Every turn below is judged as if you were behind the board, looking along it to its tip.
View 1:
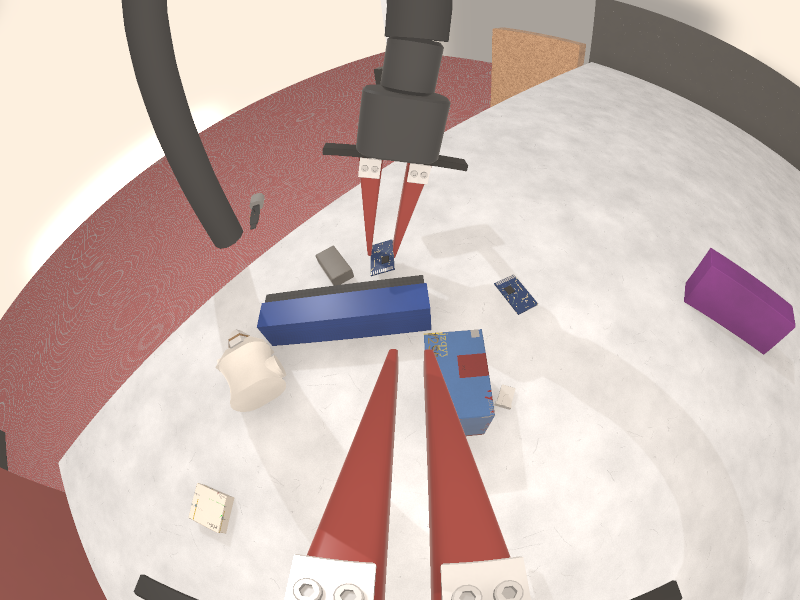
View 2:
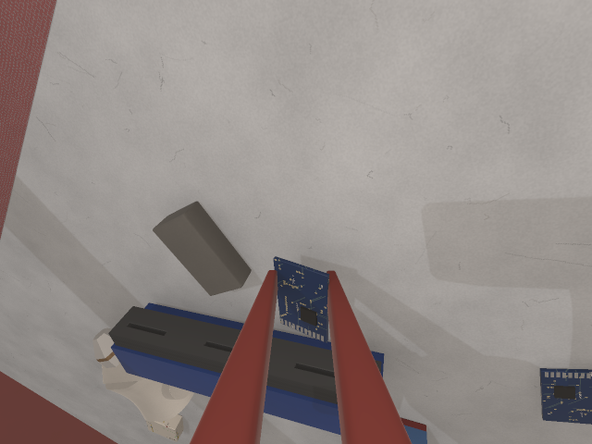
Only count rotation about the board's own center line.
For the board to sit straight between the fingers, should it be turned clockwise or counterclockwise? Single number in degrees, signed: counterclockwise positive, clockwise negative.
27
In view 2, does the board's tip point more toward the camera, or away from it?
Away
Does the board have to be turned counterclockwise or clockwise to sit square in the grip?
Counterclockwise
